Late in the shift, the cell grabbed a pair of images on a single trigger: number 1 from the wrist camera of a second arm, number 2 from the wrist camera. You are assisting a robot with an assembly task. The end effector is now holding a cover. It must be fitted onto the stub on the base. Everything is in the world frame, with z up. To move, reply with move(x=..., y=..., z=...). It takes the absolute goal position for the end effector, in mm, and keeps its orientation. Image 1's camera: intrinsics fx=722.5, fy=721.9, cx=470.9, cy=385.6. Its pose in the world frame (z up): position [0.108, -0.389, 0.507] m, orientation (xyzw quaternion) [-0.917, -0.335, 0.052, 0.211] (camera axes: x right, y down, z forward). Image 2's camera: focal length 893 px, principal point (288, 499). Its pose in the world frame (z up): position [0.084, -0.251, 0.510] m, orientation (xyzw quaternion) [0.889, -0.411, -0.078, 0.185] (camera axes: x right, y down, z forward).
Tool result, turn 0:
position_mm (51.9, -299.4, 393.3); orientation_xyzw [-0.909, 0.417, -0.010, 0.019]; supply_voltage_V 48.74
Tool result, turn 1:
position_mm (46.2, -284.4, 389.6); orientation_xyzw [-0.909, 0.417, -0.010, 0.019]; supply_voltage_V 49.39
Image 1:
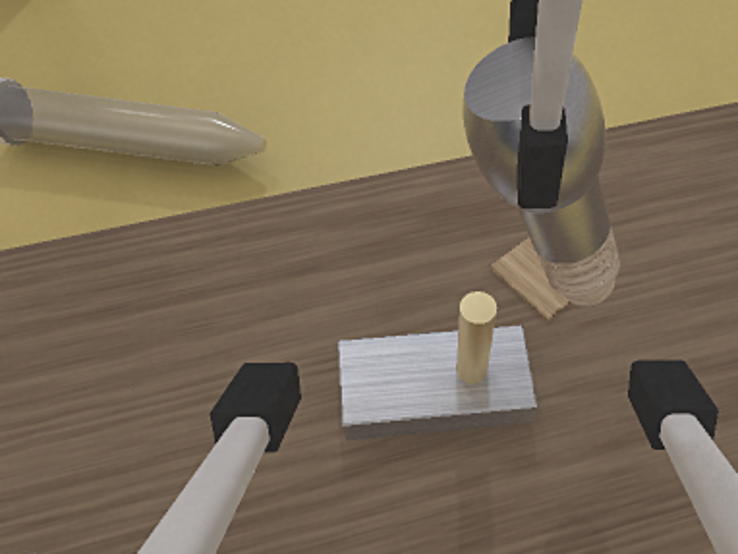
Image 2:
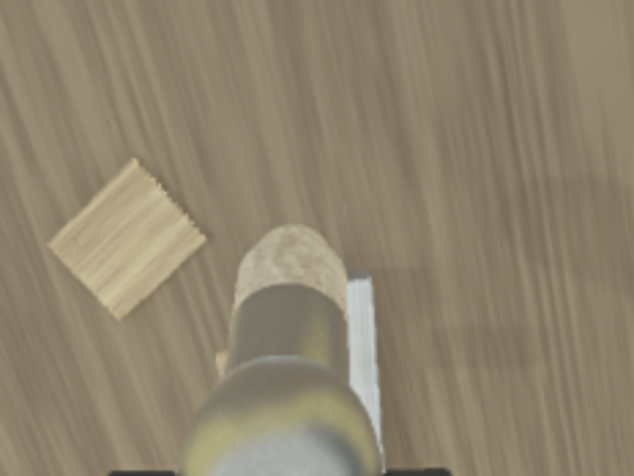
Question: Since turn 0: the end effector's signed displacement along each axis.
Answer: (-5.7, 15.0, -3.7)

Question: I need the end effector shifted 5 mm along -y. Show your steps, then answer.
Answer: Now at (46.2, -284.4, 389.6)
Move by (0.0, -5.0, 0.0)
x: 46.2 + 0.0 = 46.2
y: -284.4 - 5.0 = -289.4
z: 389.6 + 0.0 = 389.6
=> move(x=46.2, y=-289.4, z=389.6)

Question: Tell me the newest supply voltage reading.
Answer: 49.39 V

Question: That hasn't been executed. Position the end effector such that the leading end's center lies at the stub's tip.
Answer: move(x=25.8, y=-310.5, z=386.7)
